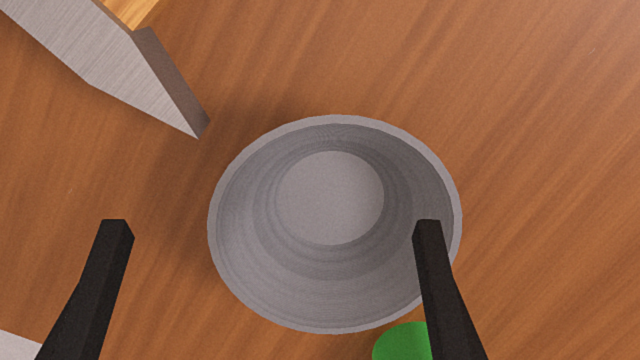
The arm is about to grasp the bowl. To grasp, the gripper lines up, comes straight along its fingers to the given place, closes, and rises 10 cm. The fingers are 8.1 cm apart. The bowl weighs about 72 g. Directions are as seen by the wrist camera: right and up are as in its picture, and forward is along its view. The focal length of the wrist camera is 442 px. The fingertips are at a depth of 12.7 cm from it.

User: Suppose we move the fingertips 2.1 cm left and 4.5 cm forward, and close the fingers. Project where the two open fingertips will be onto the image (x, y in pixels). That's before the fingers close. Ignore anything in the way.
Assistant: (127, 214) and (336, 215)

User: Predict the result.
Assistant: The fingers miss it, and close on air.

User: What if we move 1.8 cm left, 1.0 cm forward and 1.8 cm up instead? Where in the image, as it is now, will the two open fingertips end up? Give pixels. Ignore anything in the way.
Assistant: (86, 165) and (349, 166)

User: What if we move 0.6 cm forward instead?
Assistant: (139, 226) and (409, 226)
